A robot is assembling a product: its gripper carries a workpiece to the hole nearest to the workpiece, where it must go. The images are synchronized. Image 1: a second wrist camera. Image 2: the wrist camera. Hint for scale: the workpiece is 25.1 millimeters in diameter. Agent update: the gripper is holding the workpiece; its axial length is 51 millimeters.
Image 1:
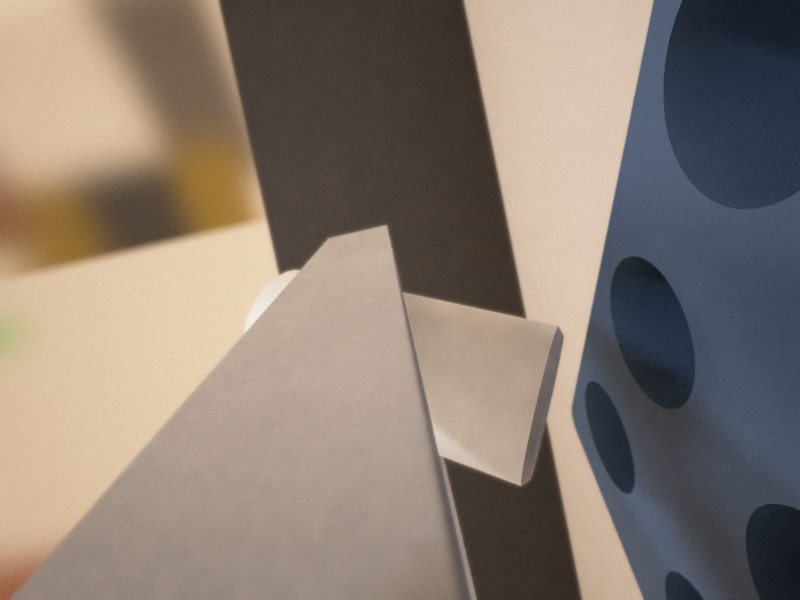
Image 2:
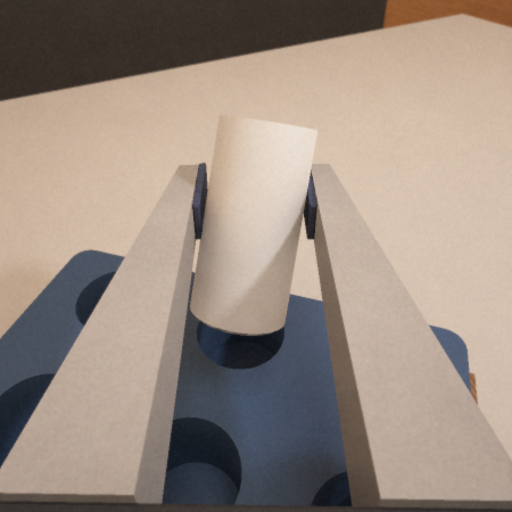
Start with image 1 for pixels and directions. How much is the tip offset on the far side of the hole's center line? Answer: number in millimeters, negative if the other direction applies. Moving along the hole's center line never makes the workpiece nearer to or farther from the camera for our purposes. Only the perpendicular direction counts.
-9.2
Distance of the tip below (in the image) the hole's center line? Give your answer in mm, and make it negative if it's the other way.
8.9
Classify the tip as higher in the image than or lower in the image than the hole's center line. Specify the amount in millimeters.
8.9 mm lower
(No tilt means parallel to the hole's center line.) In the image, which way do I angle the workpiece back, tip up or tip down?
Tip up
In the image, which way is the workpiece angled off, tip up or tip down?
Tip down
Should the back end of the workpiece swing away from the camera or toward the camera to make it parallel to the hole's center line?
toward
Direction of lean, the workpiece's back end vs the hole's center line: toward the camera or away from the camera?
away
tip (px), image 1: (547, 405)
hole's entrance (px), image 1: (645, 331)
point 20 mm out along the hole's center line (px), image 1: (532, 352)
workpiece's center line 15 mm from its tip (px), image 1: (456, 379)
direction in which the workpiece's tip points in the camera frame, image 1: [0.89, 0.20, -0.40]
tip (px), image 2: (237, 316)
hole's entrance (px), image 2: (240, 330)
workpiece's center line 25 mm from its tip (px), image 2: (252, 223)
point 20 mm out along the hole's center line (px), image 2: (239, 284)
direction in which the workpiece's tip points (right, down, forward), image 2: [-0.15, 0.98, 0.08]
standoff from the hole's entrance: 21.5 mm
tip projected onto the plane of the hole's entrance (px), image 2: (238, 367)
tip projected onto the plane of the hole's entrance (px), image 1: (690, 380)
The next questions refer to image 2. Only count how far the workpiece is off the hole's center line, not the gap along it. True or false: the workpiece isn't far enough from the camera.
True
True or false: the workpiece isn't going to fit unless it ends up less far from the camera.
False
